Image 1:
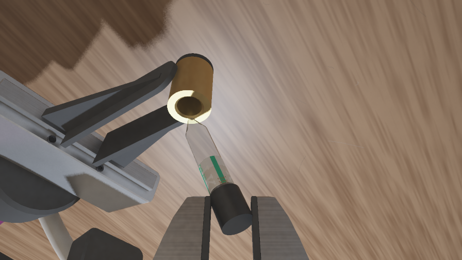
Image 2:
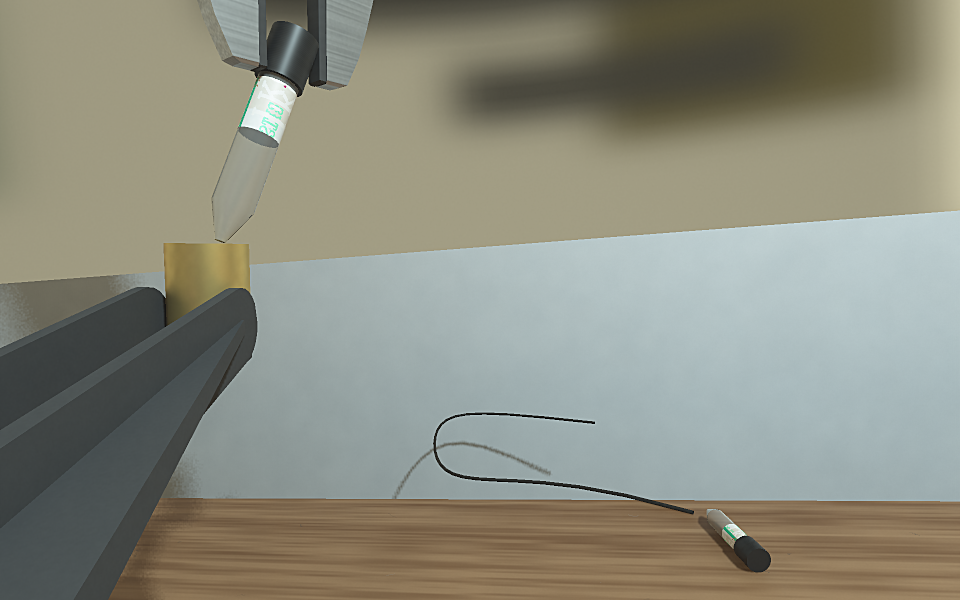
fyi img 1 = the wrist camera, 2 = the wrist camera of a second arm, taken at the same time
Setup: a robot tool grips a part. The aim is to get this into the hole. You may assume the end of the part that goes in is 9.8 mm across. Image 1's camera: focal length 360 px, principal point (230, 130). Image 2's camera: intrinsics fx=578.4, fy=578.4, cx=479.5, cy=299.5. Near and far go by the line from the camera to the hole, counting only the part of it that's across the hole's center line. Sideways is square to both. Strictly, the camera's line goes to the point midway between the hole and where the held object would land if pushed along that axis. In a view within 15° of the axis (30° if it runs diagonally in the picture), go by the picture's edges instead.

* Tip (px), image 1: (190, 119)
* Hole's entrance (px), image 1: (189, 107)
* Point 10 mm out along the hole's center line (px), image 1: (187, 123)
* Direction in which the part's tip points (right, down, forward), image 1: [-0.37, -0.66, 0.66]
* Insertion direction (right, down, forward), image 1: [0.00, -0.69, 0.72]
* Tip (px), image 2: (220, 241)
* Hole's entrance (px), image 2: (207, 243)
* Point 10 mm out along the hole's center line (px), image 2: (206, 201)
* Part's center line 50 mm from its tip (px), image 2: (289, 54)
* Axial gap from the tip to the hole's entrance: 0.6 mm
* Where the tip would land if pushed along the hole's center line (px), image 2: (220, 243)
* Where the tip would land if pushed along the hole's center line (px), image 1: (190, 119)

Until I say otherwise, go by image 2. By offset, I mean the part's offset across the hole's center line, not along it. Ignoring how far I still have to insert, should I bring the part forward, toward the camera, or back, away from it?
I should bring it back.

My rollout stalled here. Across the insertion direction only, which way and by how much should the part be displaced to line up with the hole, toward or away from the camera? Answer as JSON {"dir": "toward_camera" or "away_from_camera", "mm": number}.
{"dir": "away_from_camera", "mm": 5.9}

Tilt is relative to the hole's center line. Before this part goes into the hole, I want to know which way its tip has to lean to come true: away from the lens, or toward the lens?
Away from the lens

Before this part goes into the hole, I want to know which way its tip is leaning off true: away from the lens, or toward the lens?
Toward the lens

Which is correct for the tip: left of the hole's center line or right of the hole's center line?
Right

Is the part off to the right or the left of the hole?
It's off to the right.

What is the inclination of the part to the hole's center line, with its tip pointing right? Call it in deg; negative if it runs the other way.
-20

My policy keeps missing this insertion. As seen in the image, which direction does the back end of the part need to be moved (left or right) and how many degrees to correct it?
Left, 20 degrees

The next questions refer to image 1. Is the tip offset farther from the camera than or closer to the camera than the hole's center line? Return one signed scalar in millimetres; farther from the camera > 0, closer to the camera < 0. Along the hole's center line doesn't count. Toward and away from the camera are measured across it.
6.4

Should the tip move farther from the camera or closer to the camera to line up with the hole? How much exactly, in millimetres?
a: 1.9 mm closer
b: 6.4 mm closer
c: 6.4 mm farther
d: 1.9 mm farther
b
